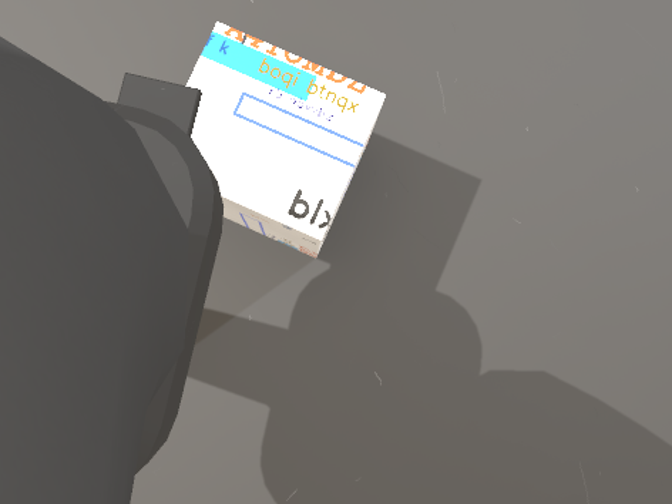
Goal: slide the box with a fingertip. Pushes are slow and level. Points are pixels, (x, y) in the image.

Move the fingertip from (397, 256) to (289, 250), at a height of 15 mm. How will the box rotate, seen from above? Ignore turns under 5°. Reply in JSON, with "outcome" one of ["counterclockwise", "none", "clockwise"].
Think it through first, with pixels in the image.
In the image, it goes mostly left.
The center of mass is at (271, 151). Projected to the push's height, it's at (273, 163).
The push's line passes below the center of mass.
Pushing left, below the center of mass, turns it clockwise.
Answer: {"outcome": "clockwise"}
